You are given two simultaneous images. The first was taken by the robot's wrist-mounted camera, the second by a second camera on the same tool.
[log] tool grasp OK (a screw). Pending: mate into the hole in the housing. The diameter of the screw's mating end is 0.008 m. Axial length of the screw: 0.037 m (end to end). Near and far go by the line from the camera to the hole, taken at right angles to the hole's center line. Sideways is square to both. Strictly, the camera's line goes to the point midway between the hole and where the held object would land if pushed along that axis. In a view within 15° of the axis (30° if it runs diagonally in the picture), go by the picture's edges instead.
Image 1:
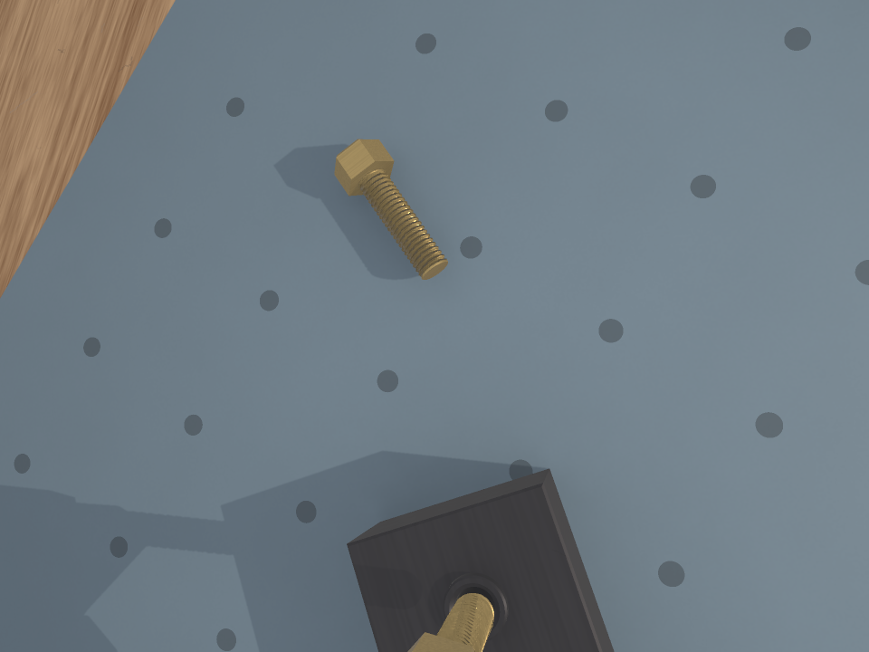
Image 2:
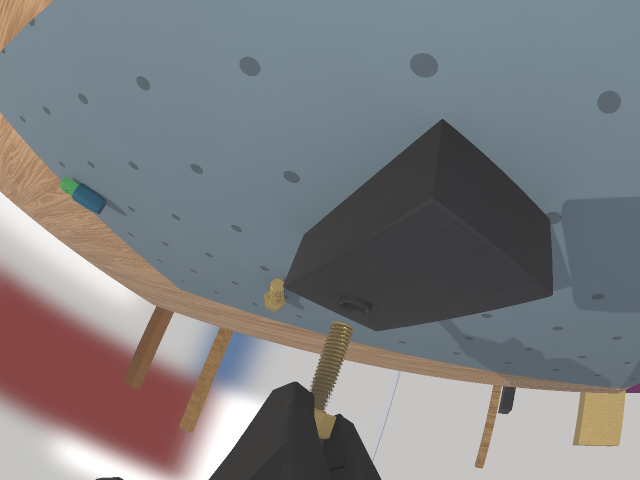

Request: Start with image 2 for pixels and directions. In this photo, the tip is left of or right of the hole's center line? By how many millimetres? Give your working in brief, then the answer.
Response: Tip at x=342, y=325, hole at x=353, y=308
Gap along the axis ≈ 6.5 mm
Pushed straight in, it lands at x=348, y=307
Its miss has a component of 5.3 px left
Scale that way ≈ 2.97 px/mm
Offset = 5.3 / 2.97 = 1.8 mm
Answer: Left, 1.8 mm
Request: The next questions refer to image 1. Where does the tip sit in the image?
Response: x=474, y=613
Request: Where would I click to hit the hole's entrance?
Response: x=474, y=609
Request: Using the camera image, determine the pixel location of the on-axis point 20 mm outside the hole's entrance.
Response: x=454, y=649
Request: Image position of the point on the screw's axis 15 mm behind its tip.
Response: x=459, y=644
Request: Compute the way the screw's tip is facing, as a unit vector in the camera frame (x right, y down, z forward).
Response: [0.23, 0.09, 0.97]
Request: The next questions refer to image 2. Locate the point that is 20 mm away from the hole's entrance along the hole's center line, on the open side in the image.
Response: x=335, y=365
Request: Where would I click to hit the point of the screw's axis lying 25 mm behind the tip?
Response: x=318, y=397
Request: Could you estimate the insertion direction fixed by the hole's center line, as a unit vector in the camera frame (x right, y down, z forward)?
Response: [0.32, -0.84, 0.45]
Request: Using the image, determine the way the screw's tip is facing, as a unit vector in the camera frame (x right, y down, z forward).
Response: [0.32, -0.84, 0.45]
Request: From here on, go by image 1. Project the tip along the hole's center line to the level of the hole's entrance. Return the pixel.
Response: x=479, y=602
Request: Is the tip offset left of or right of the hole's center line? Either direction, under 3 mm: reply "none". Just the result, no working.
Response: none
